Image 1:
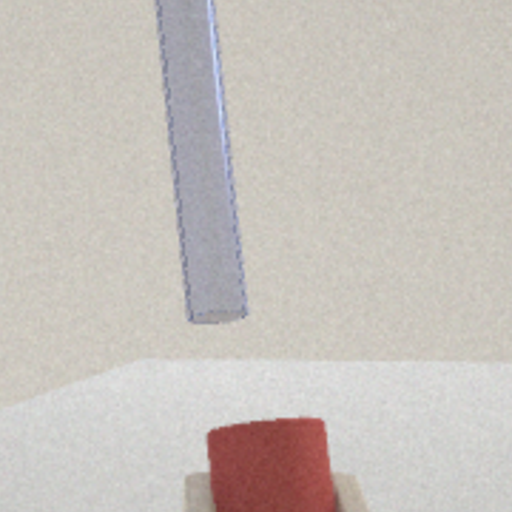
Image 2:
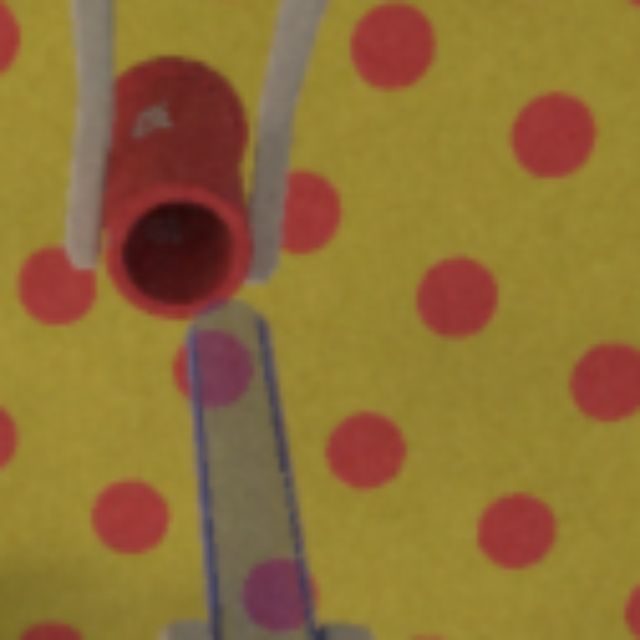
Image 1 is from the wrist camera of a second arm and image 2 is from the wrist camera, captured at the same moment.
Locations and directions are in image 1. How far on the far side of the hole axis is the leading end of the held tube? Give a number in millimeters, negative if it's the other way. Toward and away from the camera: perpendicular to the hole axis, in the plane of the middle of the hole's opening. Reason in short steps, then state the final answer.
Image 1: leading end at [217, 317], hole at [264, 425]
Image 2: leading end at [228, 337], hole at [178, 253]
Let g be the gap along the axis, d the offset away from image 1's camera, and s the offset to the right in image 1
s ≈ -4.5 mm
In image 1 it looks 14.7 mm out along the axis: 0.99 g - 0.1 d = 14.7
In image 2 it looks 8.3 mm out along the axis: 0.41 g + 0.89 d - 0.21 s = 8.3
Solving: g = 15.0 mm, d = 1.4 mm
=> +1.4
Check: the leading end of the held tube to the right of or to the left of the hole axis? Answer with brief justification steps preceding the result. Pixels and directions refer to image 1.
Leading end at [217, 317], hole at [264, 425]
Gap along the axis ≈ 14.9 mm
Pushed straight in, it lands at [229, 430]
Its miss has a component of 35.4 px to the left
Scale that way ≈ 7.83 px/mm
Offset = 35.4 / 7.83 = 4.5 mm
=> left
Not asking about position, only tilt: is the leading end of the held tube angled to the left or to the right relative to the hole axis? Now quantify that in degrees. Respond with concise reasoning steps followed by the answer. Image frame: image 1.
Leading end at [217, 317]
30 mm back along its center line: [194, 97]
If it were straight, that would be at [194, 97]
The difference has a component of 0.0 px to the left
At about 7.51 px/mm, that's 0.0 / 7.51 = 0.0 mm
Its tail end leans asin(0.0 / 30) = 0° that way
=> 0°
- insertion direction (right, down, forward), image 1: [0.10, 0.99, -0.11]
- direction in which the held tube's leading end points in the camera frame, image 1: [0.10, 0.99, -0.11]
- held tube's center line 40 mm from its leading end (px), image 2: [256, 572]
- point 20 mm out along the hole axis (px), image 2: [185, 344]
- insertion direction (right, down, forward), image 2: [0.01, -0.56, 0.83]
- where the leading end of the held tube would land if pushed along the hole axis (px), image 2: [220, 271]
